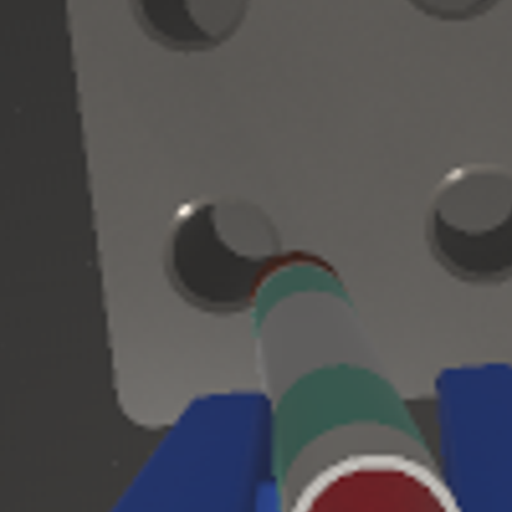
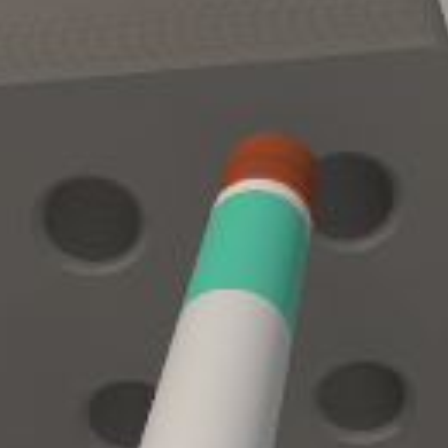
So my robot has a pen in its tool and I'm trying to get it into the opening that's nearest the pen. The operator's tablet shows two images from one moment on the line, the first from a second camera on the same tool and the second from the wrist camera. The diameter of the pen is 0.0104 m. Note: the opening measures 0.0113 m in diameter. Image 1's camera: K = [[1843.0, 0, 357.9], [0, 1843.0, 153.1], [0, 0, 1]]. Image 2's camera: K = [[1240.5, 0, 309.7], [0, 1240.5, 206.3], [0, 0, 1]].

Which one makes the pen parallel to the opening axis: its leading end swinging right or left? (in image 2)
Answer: left
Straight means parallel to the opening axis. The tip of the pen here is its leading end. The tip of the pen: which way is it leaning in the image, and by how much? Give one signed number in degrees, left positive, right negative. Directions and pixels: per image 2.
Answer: -7°
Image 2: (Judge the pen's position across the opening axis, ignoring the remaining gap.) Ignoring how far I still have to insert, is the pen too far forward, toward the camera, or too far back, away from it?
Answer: It's too far forward.
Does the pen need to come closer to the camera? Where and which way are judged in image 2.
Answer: No.
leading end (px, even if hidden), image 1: [296, 296]
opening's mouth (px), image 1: [222, 254]
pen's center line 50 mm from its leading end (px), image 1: [324, 383]
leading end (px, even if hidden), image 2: [273, 169]
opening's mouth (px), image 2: [345, 203]
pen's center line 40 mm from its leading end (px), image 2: [219, 399]
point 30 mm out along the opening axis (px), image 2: [362, 366]
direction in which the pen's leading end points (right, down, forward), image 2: [0.09, -0.51, 0.86]
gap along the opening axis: 0.6 mm
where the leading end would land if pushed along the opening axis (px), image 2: [273, 166]
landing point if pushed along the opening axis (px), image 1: [296, 295]
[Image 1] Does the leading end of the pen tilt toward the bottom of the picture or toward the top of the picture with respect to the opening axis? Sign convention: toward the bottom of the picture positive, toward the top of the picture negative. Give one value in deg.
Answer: 0
